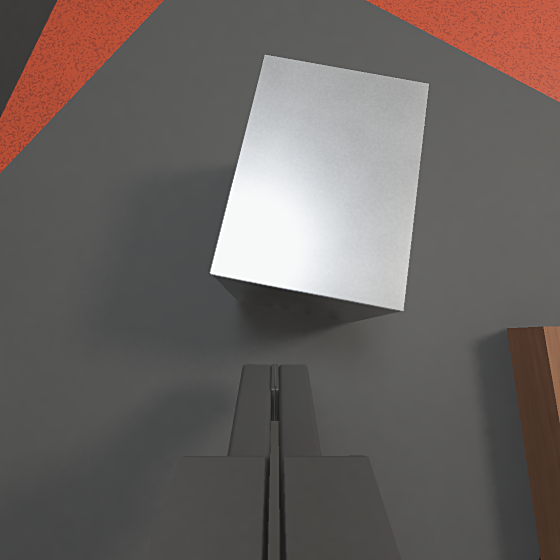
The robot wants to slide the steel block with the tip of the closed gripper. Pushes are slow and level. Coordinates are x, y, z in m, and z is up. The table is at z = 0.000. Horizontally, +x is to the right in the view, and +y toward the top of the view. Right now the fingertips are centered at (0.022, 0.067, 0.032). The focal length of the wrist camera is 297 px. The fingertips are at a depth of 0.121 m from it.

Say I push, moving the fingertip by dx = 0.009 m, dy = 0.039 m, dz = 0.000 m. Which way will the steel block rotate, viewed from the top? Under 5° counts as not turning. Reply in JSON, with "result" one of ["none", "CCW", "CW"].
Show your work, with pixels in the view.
The push goes from (275, 378) to (296, 284).
In the view, it goes mostly up.
The center of mass is at (315, 212).
The push's line passes through the center of mass.
Pushing up, through the center of mass, slides it with almost no turn.
Answer: {"result": "none"}

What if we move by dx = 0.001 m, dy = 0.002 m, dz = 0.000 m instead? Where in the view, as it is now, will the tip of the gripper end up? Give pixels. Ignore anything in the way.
(276, 373)

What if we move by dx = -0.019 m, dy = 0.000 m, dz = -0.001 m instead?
(229, 378)
